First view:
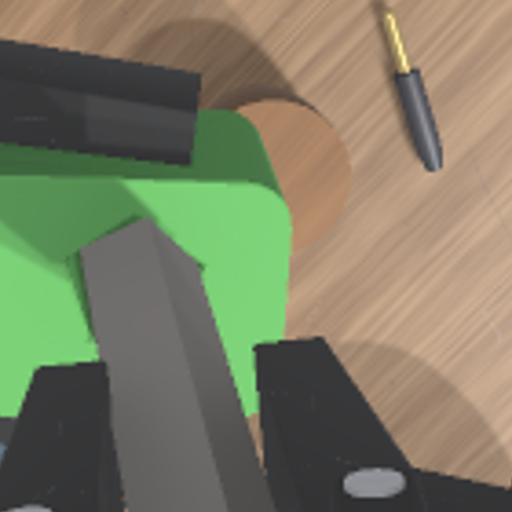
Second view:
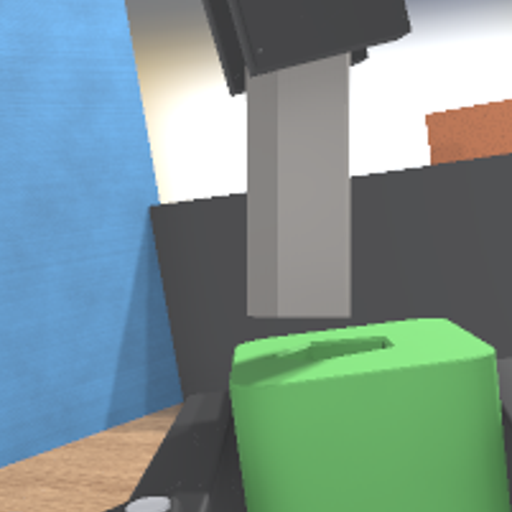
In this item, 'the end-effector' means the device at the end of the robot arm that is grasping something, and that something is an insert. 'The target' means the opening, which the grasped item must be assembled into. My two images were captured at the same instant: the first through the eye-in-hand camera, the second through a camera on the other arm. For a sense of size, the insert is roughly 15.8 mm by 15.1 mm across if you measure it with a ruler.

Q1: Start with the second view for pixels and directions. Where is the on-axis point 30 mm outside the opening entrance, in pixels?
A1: (308, 145)

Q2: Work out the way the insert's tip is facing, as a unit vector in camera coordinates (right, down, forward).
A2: [-0.01, 1.00, 0.06]

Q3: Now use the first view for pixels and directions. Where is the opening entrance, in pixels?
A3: (132, 285)

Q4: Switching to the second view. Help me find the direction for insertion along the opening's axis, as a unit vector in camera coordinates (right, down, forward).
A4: [0.11, 0.98, 0.17]

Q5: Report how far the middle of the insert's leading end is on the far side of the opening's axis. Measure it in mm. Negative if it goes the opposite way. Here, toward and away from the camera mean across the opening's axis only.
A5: -0.1

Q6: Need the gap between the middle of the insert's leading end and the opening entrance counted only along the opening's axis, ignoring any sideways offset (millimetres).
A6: 5.3 mm

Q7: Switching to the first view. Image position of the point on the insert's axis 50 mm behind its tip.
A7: (191, 506)

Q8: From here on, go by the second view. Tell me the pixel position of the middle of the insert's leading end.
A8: (302, 316)

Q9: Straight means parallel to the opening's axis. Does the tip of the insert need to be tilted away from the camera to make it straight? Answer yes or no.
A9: yes

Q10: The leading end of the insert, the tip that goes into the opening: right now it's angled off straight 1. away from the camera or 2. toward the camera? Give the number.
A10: 2

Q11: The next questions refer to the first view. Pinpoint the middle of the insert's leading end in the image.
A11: (135, 272)

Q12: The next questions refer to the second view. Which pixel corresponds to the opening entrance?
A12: (333, 348)

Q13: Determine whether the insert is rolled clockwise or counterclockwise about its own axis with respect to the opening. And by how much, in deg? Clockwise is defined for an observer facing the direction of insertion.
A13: clockwise, 9°

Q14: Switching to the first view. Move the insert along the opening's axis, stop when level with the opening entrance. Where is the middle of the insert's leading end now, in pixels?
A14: (134, 257)

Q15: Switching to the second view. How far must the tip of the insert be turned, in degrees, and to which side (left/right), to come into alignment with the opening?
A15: 7 degrees, right

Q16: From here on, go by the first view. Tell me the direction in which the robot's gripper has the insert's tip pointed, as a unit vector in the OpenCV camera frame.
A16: [-0.16, -0.51, 0.84]

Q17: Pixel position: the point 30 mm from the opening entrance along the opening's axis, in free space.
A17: (139, 380)

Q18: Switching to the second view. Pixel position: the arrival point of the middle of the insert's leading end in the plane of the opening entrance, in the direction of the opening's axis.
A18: (306, 351)

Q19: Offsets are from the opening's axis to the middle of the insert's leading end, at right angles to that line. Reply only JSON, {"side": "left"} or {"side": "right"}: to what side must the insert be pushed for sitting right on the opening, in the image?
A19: {"side": "right"}

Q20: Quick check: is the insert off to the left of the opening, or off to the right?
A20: It's off to the left.
